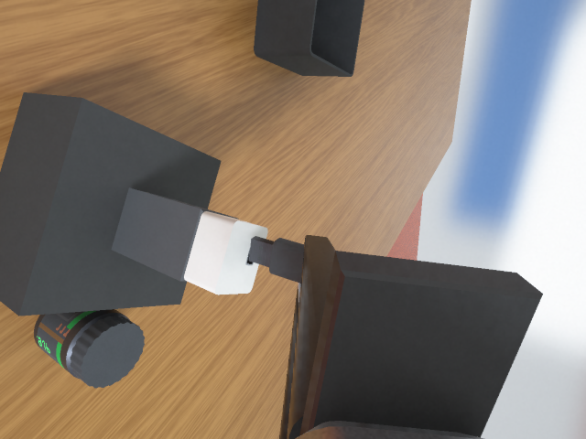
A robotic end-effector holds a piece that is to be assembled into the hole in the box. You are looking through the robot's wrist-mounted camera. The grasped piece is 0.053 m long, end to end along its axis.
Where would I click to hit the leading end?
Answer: [252, 248]
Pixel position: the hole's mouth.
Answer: [252, 251]
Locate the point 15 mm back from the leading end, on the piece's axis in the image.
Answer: [280, 257]
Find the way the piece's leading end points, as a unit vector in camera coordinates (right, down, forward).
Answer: [-0.91, -0.25, 0.32]
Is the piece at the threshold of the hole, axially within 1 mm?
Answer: Yes
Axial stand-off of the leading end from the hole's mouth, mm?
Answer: 0.9 mm
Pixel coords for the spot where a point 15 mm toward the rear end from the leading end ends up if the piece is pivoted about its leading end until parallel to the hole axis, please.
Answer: [277, 256]
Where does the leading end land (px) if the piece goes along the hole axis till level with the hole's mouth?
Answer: [250, 247]
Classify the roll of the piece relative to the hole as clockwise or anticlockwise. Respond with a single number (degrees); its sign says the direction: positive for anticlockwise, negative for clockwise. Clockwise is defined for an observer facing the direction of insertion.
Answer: 22
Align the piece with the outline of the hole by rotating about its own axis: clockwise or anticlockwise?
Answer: Clockwise
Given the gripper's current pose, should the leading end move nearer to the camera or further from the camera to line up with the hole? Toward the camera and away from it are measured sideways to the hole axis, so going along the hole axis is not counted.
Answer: Further
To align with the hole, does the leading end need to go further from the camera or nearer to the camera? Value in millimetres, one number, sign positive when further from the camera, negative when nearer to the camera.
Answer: 2.9
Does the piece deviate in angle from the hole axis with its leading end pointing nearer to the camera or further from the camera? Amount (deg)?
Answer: 11° nearer
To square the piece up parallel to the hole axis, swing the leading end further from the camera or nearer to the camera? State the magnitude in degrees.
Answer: 11° further
